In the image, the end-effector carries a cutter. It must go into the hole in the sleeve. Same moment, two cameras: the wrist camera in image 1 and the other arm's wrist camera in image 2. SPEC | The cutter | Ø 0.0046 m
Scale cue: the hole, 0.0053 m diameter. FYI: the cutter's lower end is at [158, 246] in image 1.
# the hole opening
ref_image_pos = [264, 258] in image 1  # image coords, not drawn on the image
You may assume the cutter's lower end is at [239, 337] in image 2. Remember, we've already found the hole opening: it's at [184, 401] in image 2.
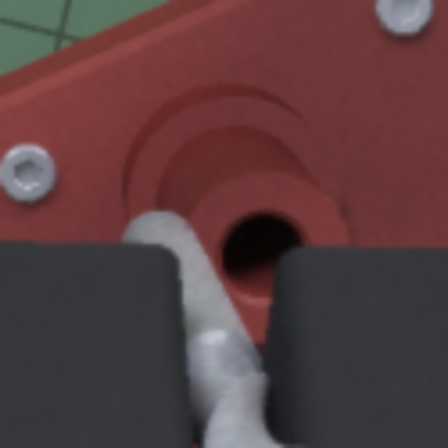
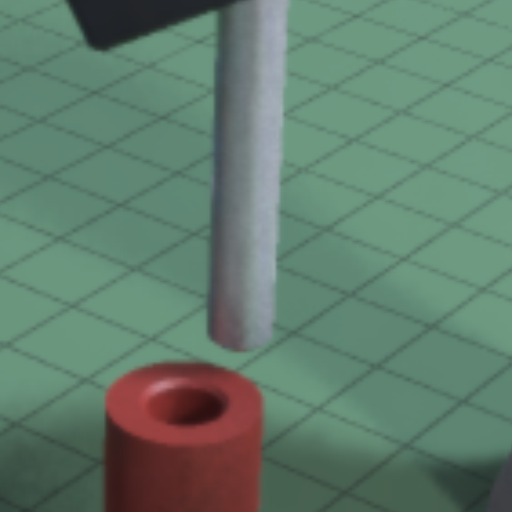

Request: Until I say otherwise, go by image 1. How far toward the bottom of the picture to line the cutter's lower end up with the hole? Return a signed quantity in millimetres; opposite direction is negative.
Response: 1.2
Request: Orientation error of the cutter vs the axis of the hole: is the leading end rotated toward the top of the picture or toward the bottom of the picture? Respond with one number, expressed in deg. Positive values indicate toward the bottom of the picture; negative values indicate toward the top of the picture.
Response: 0.0
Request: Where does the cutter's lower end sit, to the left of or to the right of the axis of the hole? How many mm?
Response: left, 6.7 mm
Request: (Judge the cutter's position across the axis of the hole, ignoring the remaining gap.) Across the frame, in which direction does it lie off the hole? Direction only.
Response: left
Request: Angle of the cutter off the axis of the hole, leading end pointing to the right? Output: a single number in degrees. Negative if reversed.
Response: -1.1
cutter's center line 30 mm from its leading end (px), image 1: [217, 377]
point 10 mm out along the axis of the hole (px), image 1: [285, 295]
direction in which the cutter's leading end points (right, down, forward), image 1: [-0.08, -0.30, 0.95]
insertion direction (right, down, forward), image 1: [-0.07, -0.30, 0.95]
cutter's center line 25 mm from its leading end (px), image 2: [252, 10]
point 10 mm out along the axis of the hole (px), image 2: [189, 274]
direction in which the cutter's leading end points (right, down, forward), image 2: [-0.08, 0.86, 0.50]
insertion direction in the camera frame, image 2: [-0.08, 0.87, 0.48]
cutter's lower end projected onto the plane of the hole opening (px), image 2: [238, 359]
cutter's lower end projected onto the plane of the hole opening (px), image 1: [156, 240]
